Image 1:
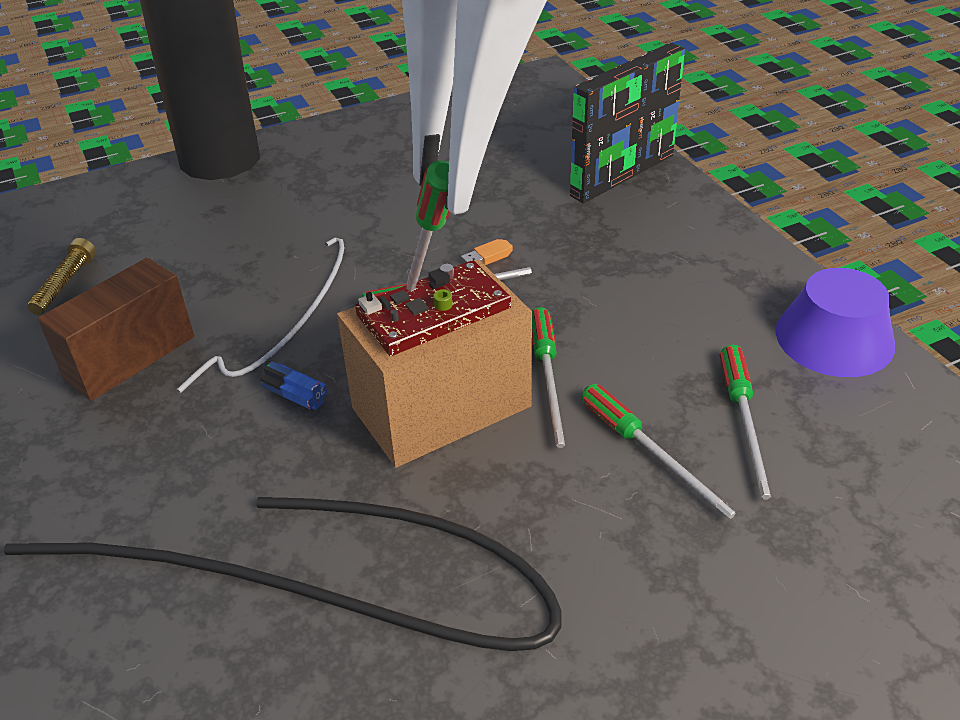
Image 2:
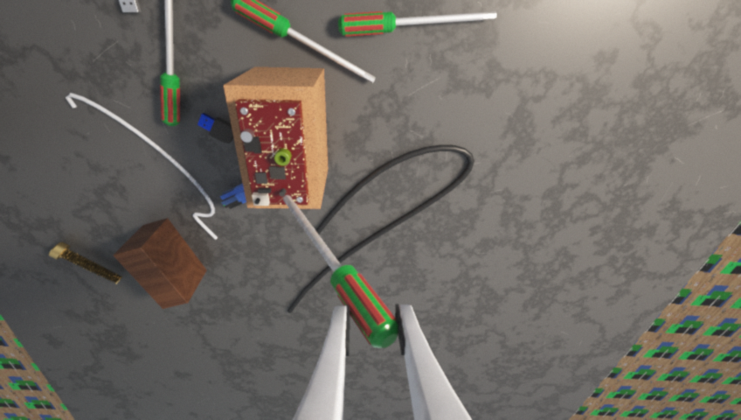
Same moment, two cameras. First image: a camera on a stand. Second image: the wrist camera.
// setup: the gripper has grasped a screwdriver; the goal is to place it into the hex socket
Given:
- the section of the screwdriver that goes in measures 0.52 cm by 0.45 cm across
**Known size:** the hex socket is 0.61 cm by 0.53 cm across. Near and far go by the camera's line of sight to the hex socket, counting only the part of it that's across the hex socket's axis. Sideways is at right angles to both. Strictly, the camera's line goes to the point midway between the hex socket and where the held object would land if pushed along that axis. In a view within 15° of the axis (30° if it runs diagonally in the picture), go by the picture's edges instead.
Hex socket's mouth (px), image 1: (442, 294)
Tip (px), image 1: (410, 287)
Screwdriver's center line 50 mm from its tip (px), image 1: (422, 246)
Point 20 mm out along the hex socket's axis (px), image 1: (440, 265)
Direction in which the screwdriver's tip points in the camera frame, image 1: [-0.19, 0.33, 0.92]
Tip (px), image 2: (286, 197)
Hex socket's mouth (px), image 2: (281, 159)
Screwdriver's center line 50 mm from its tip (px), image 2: (317, 240)
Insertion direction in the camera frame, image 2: [-0.01, -0.53, 0.85]
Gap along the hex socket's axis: 17.1 mm
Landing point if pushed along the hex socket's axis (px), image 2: (291, 186)
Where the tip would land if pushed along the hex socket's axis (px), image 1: (412, 311)

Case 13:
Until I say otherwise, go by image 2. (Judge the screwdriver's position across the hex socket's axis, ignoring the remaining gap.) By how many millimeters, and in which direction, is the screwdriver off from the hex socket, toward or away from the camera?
16.9 mm away from the camera

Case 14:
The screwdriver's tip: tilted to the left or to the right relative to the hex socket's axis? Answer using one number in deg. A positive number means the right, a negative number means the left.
-28.7

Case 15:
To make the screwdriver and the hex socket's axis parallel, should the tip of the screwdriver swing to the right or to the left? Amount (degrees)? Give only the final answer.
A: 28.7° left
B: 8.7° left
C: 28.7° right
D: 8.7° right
C

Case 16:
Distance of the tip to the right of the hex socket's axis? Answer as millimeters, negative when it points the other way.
+13.1

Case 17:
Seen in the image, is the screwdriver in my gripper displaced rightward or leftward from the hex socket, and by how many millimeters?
Rightward, 13.1 mm

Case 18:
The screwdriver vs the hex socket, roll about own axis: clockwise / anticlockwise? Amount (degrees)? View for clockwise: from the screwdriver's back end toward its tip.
Can't tell exactly from this view: somewhere between 8.0° clockwise and 22.0° anticlockwise. A closer look or another angle would help.
